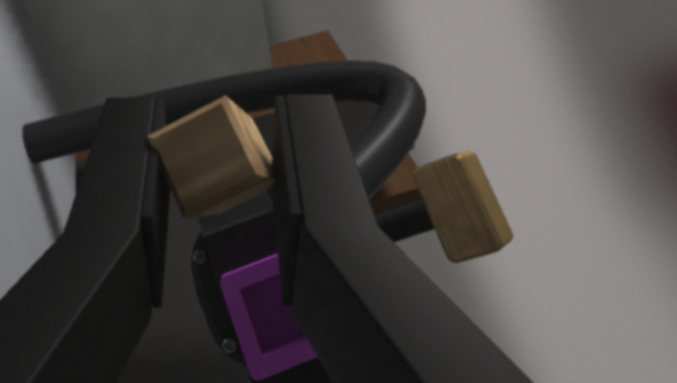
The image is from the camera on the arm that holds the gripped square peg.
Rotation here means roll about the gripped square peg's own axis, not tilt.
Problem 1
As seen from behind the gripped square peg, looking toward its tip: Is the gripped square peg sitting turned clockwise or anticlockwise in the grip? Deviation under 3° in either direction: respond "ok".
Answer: Anticlockwise
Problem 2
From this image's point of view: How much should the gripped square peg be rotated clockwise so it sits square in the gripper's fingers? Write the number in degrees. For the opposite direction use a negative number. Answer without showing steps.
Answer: 25
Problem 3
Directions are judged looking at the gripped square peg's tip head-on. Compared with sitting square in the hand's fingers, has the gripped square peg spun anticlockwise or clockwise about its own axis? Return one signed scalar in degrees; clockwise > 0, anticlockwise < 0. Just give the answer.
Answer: 25
